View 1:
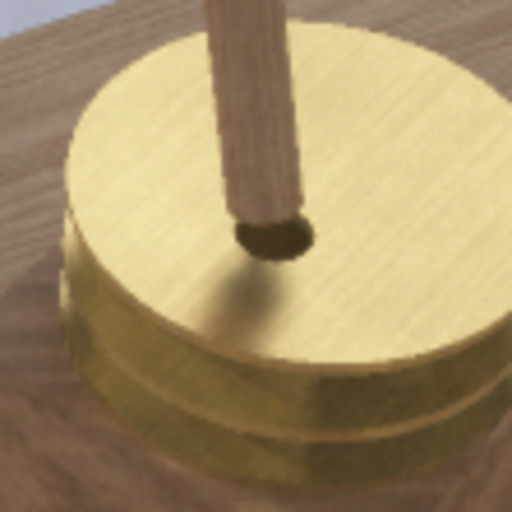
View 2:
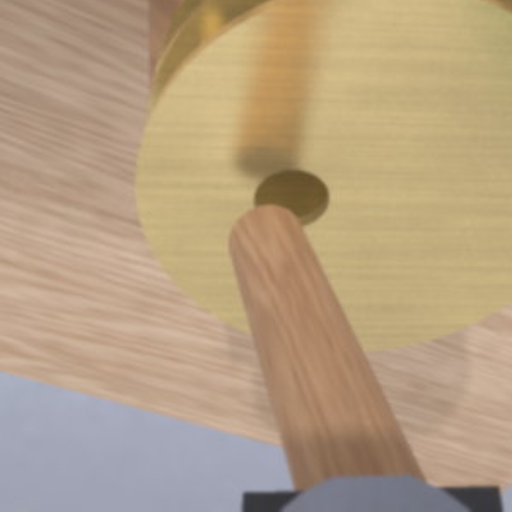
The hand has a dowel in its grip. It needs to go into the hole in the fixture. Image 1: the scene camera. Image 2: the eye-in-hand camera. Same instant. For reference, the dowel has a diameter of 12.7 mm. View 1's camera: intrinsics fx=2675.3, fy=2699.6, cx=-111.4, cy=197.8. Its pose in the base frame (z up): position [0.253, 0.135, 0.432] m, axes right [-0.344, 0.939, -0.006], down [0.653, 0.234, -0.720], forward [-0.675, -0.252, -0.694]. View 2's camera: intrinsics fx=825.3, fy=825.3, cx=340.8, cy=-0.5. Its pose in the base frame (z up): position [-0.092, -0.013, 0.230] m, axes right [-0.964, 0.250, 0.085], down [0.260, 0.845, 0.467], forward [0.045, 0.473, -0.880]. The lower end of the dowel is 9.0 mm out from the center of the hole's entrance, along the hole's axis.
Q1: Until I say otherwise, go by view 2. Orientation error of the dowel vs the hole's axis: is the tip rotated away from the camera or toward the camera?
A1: away
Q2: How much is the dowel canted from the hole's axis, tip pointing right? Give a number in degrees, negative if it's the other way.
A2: -10
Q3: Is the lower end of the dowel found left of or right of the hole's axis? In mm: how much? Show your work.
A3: Tip at (265, 237), hole at (291, 199)
Gap along the axis ≈ 9.0 mm
Pushed straight in, it lands at (264, 201)
Its miss has a component of 26.8 px left
Scale that way ≈ 5.63 px/mm
Offset = 26.8 / 5.63 = 4.8 mm
Answer: left, 4.8 mm
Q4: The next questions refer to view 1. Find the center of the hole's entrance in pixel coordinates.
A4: (274, 233)
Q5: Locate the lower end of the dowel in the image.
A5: (265, 211)
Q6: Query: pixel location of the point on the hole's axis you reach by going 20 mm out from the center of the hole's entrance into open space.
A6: (285, 144)
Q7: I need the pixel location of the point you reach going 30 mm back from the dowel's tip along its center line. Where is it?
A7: (247, 41)
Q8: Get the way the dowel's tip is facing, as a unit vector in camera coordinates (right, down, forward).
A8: [0.15, 0.89, 0.42]
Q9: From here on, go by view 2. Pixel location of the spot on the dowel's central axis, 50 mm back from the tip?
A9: (340, 436)
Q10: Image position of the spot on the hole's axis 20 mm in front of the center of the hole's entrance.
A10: (295, 286)
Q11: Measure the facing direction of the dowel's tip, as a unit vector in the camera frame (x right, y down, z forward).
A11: [-0.25, -0.16, 0.95]
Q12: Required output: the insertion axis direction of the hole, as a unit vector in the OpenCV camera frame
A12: [-0.09, -0.47, 0.88]
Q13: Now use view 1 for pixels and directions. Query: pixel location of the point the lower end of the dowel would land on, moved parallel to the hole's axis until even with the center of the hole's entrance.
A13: (260, 250)
